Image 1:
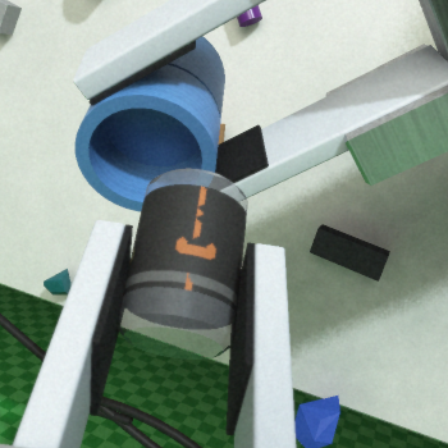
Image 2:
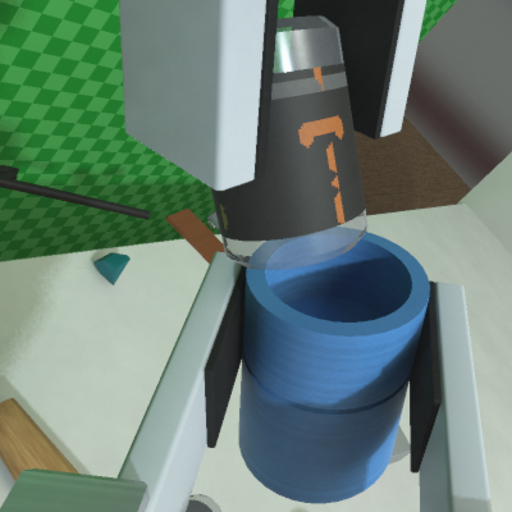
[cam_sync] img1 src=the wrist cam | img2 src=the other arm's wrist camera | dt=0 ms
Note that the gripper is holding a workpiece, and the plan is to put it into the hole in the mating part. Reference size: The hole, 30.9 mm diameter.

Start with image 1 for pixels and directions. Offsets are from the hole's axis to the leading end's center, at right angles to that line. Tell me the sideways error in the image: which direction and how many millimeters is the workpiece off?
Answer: Right, 15.1 mm

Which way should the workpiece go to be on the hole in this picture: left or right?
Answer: left

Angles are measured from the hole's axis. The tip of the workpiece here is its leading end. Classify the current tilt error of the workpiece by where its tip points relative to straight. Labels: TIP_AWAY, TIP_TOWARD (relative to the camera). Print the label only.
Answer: TIP_TOWARD

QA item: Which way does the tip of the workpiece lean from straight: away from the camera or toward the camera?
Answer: The tip leans 21° toward the camera.
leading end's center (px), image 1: (197, 192)
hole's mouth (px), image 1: (145, 158)
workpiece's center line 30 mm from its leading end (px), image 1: (179, 308)
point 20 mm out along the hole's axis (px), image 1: (131, 204)
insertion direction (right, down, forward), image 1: [0.08, -0.57, 0.82]
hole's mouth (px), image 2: (339, 273)
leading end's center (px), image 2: (299, 247)
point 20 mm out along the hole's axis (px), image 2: (351, 189)
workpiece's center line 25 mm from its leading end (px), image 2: (273, 106)
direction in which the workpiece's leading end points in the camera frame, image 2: [0.14, 0.96, 0.25]
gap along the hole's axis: 14.0 mm
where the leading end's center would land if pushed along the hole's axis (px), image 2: (293, 309)
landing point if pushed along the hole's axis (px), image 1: (202, 160)

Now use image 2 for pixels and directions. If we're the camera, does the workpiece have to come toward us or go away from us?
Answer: away from us

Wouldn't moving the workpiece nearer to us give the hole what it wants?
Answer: No
